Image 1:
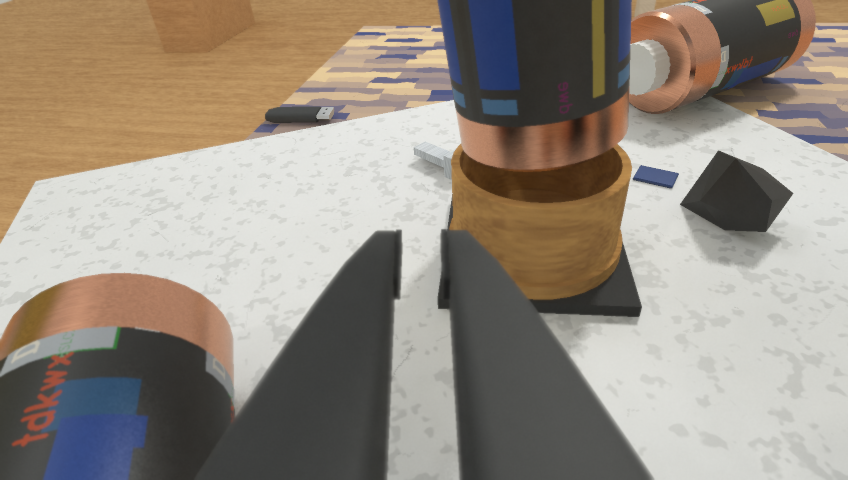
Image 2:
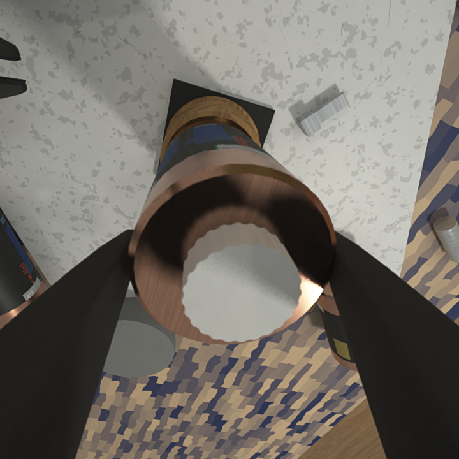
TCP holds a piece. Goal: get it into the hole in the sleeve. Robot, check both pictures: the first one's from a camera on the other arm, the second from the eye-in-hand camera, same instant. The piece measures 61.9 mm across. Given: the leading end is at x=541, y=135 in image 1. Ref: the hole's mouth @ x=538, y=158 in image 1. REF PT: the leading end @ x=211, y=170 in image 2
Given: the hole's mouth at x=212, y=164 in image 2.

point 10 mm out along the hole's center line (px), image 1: x=540, y=135
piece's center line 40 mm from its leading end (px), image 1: x=533, y=28
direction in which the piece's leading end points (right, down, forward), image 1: [0.19, 0.82, 0.54]
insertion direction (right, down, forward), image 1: [0.07, 0.80, 0.60]
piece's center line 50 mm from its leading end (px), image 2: x=217, y=195
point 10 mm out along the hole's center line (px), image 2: x=211, y=170
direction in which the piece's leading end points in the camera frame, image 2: [-0.12, -0.43, 0.90]
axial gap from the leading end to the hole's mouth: 10 mm
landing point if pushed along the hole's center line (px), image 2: x=211, y=165
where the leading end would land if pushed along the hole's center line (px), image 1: x=539, y=158

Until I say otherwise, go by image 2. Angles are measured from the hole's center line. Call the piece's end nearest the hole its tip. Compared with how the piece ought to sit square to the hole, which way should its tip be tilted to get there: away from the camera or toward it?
Toward it

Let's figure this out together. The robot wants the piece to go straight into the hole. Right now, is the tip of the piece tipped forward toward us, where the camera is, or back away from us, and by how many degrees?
Back away from us, 6.9 degrees.

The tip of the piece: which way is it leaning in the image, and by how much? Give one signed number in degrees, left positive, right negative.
4.0°

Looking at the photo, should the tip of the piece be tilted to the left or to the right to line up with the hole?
To the right.
